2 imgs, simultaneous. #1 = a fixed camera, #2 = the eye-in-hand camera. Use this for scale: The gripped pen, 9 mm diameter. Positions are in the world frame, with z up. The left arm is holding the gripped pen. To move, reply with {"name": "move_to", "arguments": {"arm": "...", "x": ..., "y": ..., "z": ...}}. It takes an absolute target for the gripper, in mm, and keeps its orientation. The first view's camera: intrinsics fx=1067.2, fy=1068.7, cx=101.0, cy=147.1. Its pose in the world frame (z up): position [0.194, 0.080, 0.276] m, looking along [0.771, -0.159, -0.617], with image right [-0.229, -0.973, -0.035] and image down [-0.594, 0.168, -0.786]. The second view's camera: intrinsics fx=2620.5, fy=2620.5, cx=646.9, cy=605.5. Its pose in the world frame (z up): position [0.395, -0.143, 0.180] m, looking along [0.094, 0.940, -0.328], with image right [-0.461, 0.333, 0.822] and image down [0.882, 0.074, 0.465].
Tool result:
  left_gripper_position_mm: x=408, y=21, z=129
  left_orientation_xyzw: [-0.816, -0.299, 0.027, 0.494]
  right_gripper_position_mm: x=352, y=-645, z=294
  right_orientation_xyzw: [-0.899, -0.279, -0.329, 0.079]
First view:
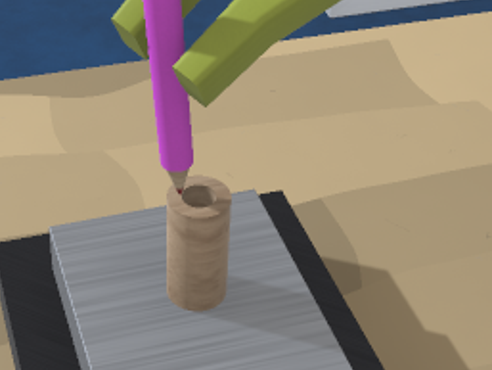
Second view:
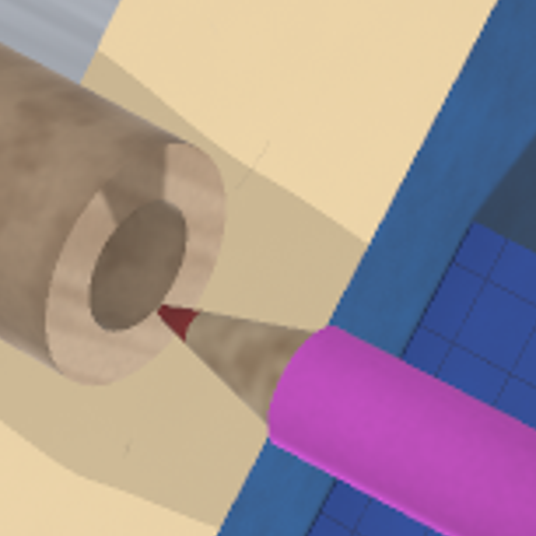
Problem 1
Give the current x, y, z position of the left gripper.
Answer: x=408, y=21, z=129
